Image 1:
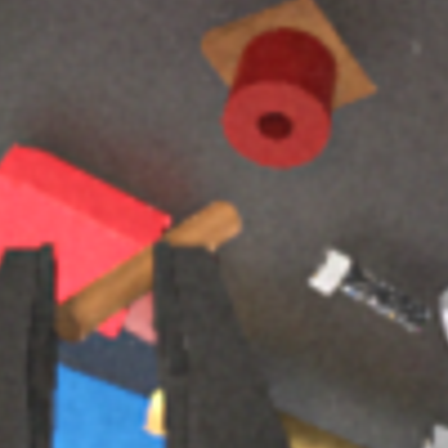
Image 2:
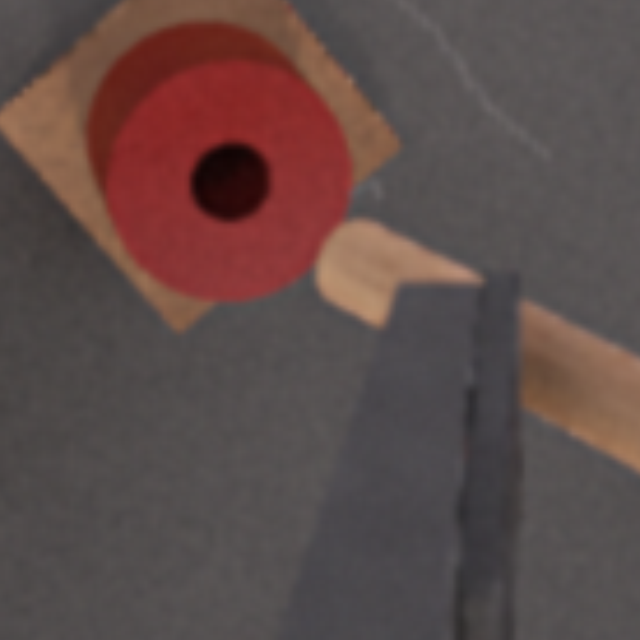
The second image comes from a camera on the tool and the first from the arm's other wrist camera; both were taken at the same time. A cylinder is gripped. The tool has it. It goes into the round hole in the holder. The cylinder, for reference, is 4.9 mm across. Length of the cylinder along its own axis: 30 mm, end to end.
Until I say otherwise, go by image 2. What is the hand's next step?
Swing the cylinder's back end 27.9° left and 8.4° up in the image, pivoting on its tip. Shift the cylinder 4.0 mm left. Then slide it straight in.

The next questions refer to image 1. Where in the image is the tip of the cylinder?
(224, 218)

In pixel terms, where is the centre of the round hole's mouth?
(275, 126)

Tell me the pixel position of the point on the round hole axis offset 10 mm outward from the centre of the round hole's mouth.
(266, 169)

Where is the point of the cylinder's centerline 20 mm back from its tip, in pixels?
(124, 284)

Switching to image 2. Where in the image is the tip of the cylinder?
(351, 261)

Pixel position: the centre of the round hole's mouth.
(231, 182)

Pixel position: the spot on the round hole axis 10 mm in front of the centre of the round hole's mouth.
(253, 219)

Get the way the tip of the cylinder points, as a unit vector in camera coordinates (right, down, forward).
[-0.68, -0.22, 0.70]

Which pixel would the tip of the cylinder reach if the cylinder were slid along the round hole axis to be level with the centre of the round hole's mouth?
(293, 177)

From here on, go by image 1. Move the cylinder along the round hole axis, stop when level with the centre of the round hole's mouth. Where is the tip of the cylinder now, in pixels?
(248, 122)

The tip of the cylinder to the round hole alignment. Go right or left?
right

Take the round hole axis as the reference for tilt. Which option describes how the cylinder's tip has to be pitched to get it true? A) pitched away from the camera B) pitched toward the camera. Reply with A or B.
B

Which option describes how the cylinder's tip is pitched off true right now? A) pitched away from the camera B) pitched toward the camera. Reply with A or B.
A
